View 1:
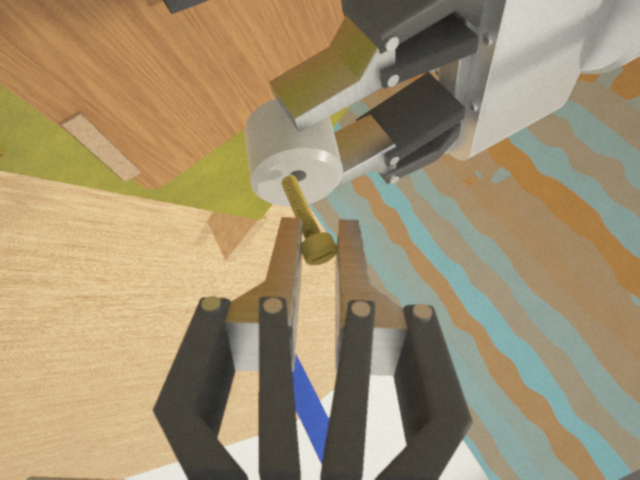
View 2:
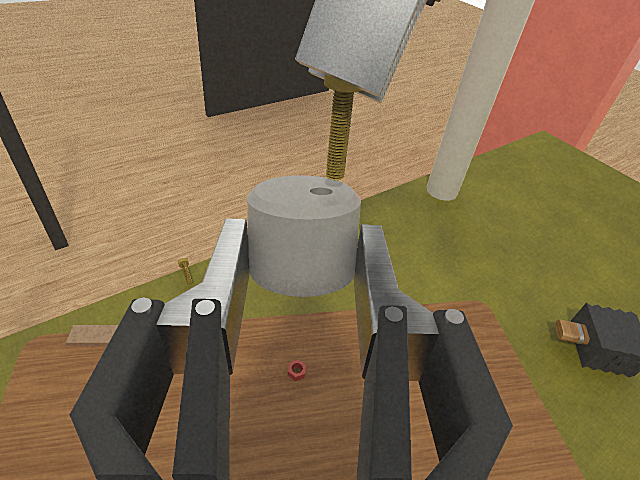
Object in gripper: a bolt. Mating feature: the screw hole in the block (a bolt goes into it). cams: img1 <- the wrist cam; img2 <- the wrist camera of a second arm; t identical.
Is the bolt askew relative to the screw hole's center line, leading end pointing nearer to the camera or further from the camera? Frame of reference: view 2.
Further
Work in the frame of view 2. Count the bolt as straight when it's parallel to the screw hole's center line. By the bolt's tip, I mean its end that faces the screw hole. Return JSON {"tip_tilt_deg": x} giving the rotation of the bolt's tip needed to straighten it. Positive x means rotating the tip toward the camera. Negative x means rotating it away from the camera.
{"tip_tilt_deg": 11}
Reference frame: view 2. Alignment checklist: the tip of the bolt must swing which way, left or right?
right
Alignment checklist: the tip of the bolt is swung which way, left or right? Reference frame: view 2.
left
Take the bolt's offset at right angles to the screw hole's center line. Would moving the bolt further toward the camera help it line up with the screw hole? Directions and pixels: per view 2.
Yes
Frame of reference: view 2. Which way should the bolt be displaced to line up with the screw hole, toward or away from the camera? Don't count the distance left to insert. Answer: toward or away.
toward
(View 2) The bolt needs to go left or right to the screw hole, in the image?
Left
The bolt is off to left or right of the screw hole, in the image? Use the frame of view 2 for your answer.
Right
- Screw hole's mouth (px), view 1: (297, 176)
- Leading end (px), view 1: (288, 180)
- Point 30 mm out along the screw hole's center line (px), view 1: (310, 246)
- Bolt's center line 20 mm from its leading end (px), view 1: (307, 223)
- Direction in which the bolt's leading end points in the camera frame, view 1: [-0.36, -0.79, 0.49]
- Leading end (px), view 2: (334, 176)
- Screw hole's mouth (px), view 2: (321, 191)
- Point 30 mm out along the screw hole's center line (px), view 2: (325, 90)
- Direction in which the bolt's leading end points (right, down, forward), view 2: [-0.07, 0.80, 0.60]
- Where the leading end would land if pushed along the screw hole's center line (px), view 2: (334, 188)
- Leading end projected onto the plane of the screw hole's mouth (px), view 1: (286, 171)
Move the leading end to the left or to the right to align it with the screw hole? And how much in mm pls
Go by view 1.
3.5 mm right
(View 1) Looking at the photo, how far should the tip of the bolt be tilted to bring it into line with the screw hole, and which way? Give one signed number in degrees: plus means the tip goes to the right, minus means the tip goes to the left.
11°
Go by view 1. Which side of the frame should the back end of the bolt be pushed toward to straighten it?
Left
